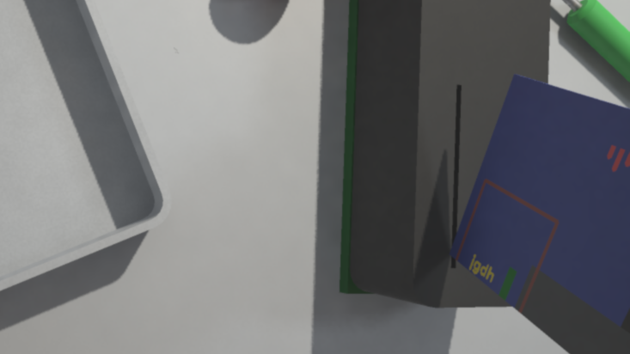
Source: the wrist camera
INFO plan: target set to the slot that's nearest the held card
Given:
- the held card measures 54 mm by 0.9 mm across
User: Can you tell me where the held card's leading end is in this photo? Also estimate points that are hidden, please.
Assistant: [480, 168]
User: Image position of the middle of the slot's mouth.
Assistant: [456, 176]
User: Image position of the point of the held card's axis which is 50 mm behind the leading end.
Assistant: [619, 246]
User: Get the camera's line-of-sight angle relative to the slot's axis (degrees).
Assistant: 39°
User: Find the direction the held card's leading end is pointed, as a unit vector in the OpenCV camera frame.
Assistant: [-0.21, -0.38, 0.90]
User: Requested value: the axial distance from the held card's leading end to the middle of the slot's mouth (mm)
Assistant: 10.5 mm
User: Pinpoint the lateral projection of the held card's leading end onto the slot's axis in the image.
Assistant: [480, 174]
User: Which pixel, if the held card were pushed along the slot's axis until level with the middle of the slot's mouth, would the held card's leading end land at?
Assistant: [456, 170]
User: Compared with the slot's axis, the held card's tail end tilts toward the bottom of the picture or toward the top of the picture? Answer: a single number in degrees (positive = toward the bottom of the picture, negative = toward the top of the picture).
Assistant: 22
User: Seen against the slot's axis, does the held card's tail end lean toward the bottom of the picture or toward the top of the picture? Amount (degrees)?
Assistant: Down, 22°
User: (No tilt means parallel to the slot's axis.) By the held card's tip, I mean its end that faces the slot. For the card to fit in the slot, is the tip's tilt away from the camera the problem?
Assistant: Yes
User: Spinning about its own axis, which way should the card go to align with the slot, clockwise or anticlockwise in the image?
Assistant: It should go anticlockwise.
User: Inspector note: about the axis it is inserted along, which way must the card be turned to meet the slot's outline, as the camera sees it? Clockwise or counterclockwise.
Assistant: counterclockwise
